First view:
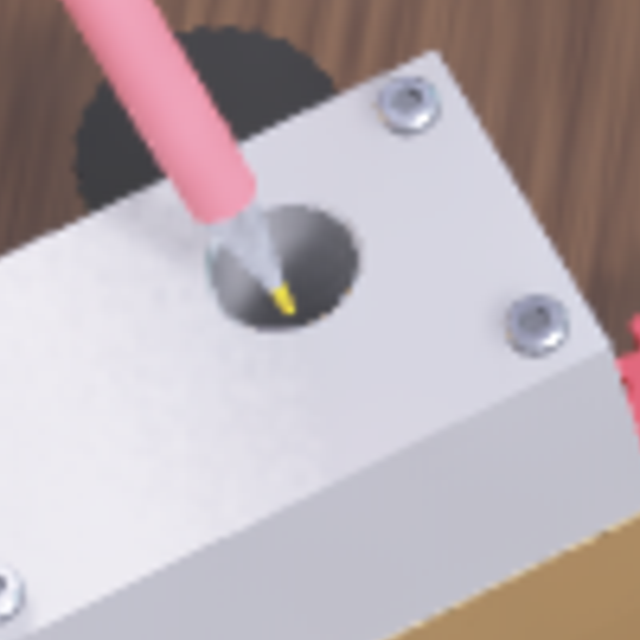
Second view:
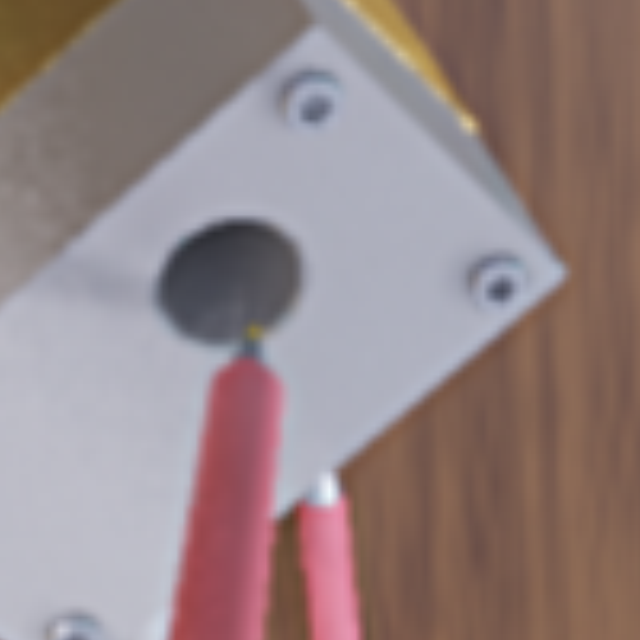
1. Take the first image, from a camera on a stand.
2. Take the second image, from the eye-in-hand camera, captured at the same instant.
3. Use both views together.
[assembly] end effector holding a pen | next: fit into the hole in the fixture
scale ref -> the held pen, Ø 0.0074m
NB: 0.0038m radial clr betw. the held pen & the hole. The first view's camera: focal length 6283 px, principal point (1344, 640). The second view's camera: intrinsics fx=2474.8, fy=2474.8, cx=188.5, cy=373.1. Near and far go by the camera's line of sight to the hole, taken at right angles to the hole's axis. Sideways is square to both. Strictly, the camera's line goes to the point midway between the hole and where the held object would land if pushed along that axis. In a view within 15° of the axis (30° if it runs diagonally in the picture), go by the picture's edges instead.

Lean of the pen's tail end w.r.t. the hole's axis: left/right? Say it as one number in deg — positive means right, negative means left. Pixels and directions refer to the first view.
-7

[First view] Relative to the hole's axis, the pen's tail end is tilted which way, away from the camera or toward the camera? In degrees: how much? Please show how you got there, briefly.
Leading end at (290, 311)
30 mm back along its center line: (163, 95)
If it were straight, that would be at (225, 147)
The difference has a component of 81.8 px away from the camera
At about 8.38 px/mm, that's 81.8 / 8.38 = 9.8 mm
Its tail end leans asin(9.8 / 30) = 19° that way, so its leading end points toward the camera
Answer: Away, 19°

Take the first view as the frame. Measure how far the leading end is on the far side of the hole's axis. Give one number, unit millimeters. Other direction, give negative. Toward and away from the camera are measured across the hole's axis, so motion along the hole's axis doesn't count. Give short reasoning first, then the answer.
The first view: leading end at (290, 311), hole at (283, 264)
The second view: leading end at (254, 330), hole at (230, 286)
Let g be the gap along the axis, d the offset away from the first view's camera, and s the offset to the right in the first view
s ≈ -1.1 mm
In the first view it looks -4.7 mm out along the axis: 0.57 g + 0.82 d = -4.7
In the second view it looks 5.0 mm out along the axis: 0.58 g - 0.79 d - 0.2 s = 5.0
Solving: g = 0.2 mm, d = -5.9 mm
Answer: -5.9
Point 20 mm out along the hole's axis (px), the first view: (240, 155)
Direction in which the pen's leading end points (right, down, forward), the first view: [0.30, 0.67, 0.68]
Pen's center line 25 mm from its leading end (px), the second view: (240, 433)
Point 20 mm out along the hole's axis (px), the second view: (281, 399)
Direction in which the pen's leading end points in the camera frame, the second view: [0.08, -0.40, 0.92]
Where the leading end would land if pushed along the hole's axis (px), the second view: (254, 328)
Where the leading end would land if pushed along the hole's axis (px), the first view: (290, 312)

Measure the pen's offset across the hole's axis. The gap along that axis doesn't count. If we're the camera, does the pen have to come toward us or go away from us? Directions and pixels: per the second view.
toward us

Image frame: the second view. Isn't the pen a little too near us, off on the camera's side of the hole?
No
